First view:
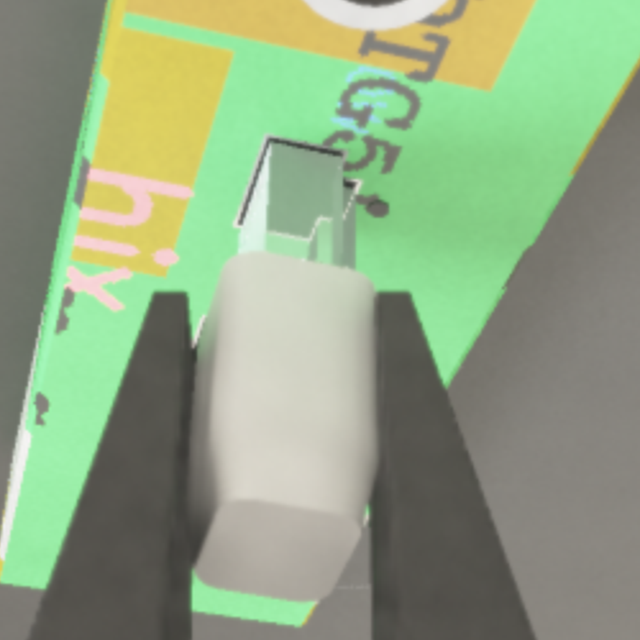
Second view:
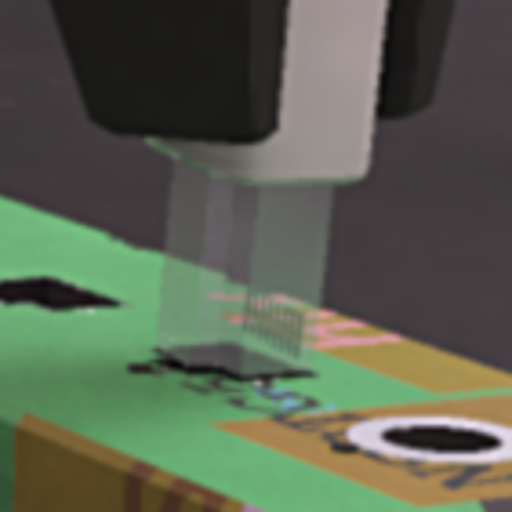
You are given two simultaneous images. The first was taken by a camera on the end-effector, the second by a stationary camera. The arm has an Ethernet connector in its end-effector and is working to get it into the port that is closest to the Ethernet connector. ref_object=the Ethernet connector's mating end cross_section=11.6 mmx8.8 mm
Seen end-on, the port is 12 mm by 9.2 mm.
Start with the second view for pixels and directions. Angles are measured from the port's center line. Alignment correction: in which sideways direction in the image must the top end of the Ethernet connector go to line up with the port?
Left
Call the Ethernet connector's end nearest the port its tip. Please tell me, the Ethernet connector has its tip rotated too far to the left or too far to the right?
Too far to the left.
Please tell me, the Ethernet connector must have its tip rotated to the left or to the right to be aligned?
To the right.
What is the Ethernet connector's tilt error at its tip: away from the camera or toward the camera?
The tip is off by 3° away from the camera.
